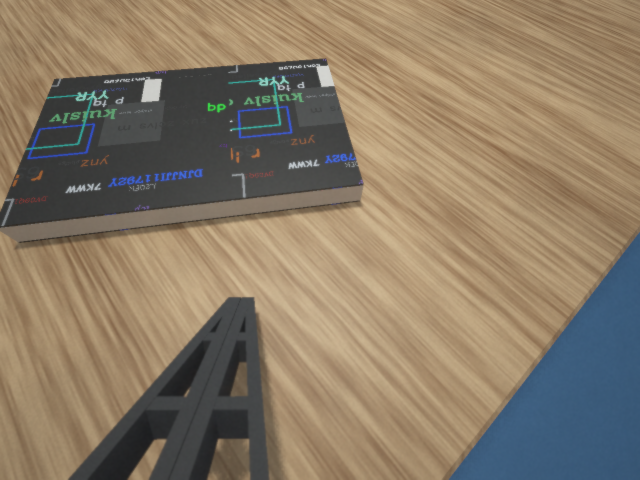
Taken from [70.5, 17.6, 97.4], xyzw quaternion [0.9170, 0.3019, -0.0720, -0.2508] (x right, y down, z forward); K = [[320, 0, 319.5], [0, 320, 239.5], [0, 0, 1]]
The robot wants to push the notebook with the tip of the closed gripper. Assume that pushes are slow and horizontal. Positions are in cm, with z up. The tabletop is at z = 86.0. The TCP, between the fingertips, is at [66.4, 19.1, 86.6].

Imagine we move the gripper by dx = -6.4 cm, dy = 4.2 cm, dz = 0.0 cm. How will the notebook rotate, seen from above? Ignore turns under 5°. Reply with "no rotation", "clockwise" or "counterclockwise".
no rotation
